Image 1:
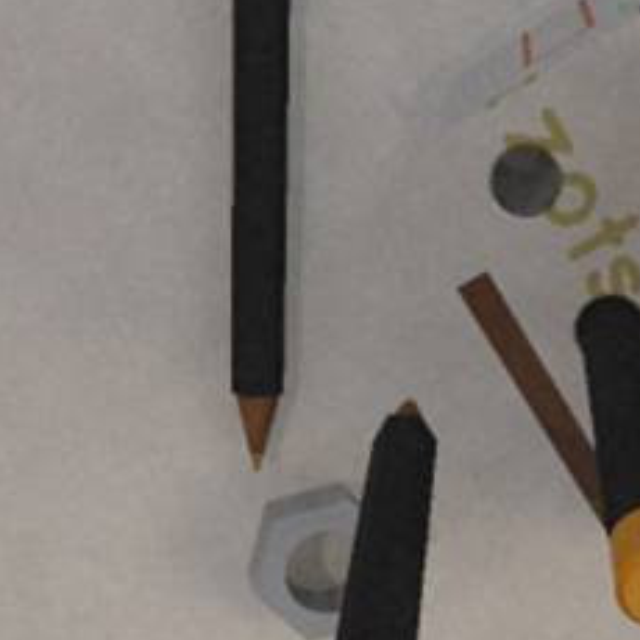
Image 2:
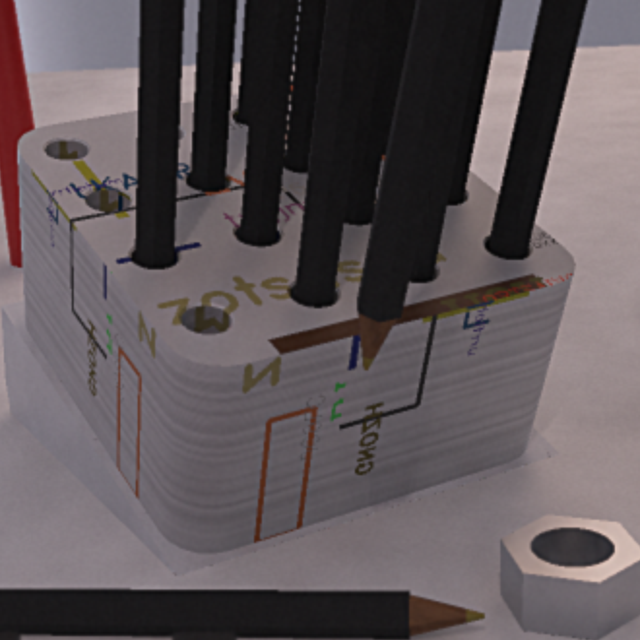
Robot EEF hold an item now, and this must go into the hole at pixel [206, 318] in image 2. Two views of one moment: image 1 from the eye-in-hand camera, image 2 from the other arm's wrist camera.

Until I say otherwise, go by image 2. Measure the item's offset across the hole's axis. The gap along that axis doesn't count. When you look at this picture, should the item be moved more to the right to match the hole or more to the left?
left
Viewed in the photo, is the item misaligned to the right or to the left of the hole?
Right
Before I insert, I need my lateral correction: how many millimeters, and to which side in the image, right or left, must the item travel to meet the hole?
33.8 mm, left
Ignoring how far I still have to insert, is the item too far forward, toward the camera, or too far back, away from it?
It's too far forward.
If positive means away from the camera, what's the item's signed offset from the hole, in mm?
-17.0 mm
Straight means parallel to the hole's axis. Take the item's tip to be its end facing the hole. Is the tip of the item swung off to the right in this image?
No.
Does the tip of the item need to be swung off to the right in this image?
Yes.
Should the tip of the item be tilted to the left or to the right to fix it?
The tip should be tilted to the right.
